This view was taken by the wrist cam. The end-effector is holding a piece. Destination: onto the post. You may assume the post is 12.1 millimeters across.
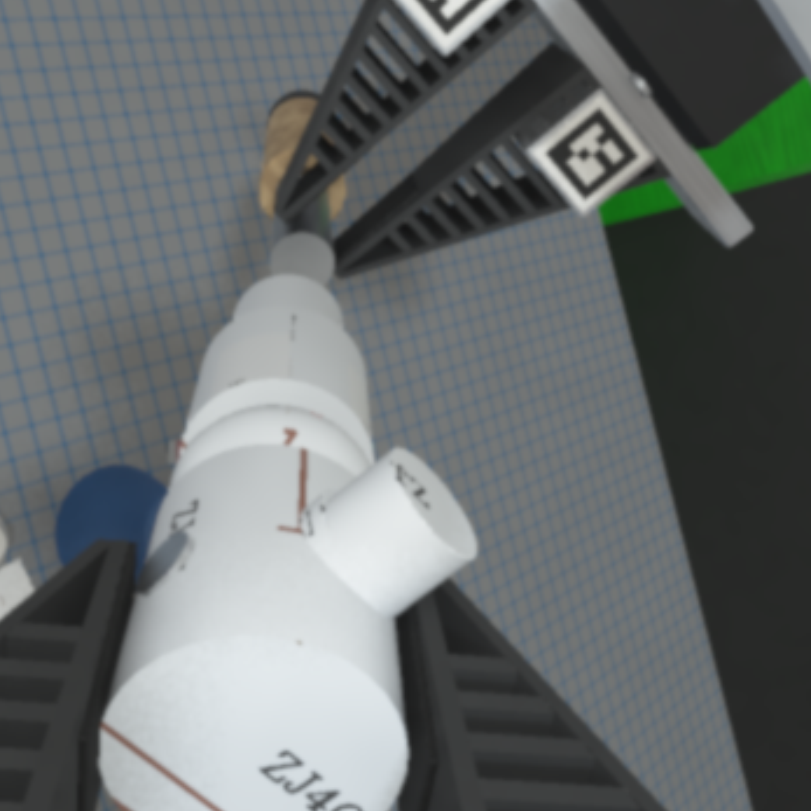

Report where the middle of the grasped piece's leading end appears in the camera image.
(288, 325)
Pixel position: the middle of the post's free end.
(302, 263)
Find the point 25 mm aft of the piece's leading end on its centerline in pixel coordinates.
(282, 397)
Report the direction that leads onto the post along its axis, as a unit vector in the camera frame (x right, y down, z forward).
[-0.03, -0.42, 0.91]
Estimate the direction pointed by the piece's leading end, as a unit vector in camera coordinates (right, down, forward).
[-0.01, -0.39, 0.92]
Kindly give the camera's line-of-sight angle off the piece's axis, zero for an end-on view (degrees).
23
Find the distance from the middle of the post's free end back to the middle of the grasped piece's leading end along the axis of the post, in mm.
28.5
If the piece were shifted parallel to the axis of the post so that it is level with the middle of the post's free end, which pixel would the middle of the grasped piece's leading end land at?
(290, 261)
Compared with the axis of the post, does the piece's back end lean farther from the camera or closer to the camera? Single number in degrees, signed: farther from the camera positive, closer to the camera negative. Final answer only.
-2
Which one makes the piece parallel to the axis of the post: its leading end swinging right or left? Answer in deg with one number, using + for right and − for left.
-1
